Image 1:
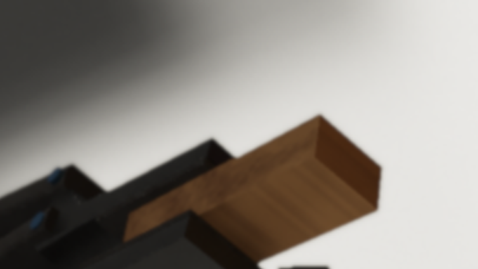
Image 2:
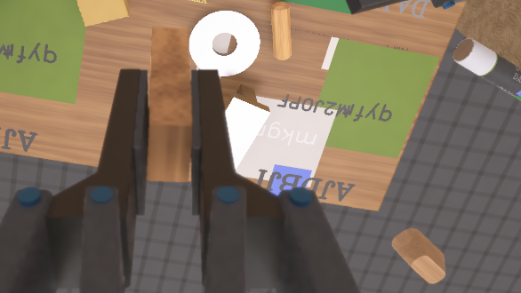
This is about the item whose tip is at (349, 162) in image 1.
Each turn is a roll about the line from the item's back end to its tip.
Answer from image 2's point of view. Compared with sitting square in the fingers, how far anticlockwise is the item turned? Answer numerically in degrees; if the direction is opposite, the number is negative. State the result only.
-4
